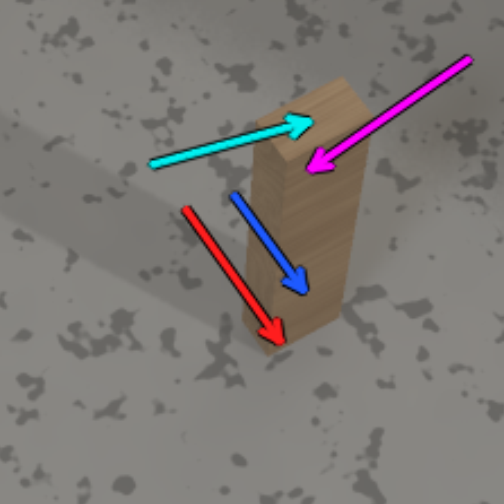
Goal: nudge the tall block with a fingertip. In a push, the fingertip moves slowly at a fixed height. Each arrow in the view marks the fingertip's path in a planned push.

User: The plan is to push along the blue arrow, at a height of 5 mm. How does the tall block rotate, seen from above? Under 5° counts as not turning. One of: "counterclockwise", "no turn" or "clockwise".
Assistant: clockwise
